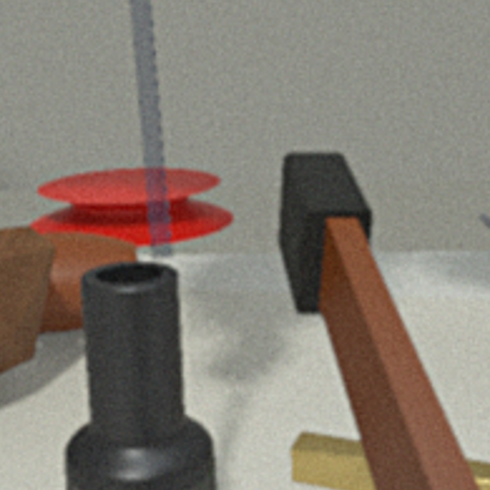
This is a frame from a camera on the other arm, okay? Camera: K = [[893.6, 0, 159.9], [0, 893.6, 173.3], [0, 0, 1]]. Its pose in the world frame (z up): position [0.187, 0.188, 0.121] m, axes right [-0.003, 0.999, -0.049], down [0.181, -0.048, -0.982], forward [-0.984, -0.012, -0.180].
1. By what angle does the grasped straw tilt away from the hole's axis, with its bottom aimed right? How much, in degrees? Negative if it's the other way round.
2

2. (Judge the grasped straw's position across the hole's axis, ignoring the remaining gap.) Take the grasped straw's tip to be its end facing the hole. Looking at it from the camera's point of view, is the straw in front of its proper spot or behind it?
behind

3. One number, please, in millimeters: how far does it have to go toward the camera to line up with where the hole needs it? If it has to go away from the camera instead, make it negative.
+5.2 mm

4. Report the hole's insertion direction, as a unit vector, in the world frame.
[0.00, 0.00, -1.00]

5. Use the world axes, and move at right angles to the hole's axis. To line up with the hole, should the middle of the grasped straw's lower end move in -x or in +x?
+x

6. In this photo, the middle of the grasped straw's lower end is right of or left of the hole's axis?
right

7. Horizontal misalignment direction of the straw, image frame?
right

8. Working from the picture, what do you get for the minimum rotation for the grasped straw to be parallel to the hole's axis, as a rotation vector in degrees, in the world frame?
[-2, 2, 0]

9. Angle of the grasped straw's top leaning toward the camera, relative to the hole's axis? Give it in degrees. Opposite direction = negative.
-2

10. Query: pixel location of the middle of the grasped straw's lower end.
(162, 256)

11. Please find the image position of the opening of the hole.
(129, 273)

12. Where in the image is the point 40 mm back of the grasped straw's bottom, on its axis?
(145, 60)

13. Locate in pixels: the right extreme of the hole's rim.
(163, 272)

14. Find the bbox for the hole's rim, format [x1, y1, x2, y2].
[95, 264, 163, 284]

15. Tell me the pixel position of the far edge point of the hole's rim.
(129, 264)

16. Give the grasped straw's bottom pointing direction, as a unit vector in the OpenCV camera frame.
[0.08, 0.98, 0.15]

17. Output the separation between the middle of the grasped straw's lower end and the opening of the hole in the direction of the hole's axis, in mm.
1.7 mm

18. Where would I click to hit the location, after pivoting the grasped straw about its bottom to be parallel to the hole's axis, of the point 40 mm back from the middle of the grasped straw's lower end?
(152, 60)

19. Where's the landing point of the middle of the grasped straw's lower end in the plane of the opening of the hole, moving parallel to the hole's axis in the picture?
(162, 264)
